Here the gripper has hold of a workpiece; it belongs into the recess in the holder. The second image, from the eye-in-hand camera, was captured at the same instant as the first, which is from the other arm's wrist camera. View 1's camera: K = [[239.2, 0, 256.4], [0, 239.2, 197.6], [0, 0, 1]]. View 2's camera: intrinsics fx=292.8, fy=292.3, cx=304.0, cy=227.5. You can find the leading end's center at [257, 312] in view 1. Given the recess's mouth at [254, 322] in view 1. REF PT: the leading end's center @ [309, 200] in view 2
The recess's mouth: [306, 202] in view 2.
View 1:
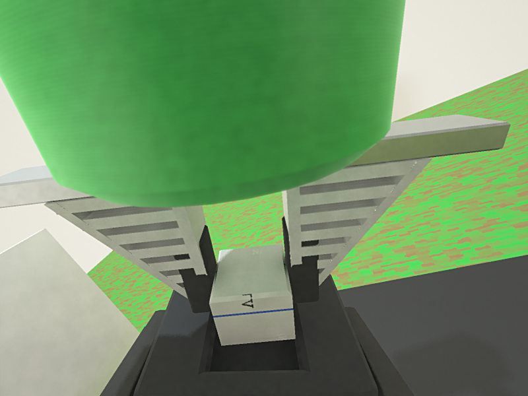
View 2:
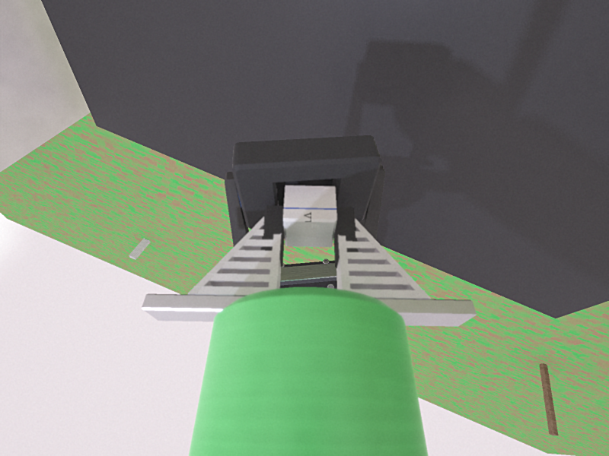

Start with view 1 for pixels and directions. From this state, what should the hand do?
Tilt the workpiece's rear end 7° to the right, pivoting on its leading end. Move the workpiece 3.0 mm toward the viewer. Then push it straight in.
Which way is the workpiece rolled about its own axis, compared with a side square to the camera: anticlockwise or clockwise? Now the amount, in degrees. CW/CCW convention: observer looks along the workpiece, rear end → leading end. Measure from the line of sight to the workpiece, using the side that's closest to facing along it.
clockwise, 7°
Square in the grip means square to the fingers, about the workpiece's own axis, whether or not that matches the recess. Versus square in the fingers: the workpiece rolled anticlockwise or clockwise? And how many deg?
0°
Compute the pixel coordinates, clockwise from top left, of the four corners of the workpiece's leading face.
[230, 291], [284, 286], [292, 338], [225, 344]
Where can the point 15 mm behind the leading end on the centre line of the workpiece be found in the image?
[252, 280]
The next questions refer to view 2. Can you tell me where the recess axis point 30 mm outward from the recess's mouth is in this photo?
[313, 254]
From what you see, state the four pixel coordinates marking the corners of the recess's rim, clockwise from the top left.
[275, 184], [337, 180], [332, 217], [279, 220]
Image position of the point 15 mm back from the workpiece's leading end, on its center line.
[309, 225]
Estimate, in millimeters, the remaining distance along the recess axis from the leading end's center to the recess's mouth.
1.4 mm
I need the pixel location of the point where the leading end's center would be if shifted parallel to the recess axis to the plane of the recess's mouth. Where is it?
[309, 198]
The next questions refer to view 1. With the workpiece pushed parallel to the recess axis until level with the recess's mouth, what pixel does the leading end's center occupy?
[257, 314]
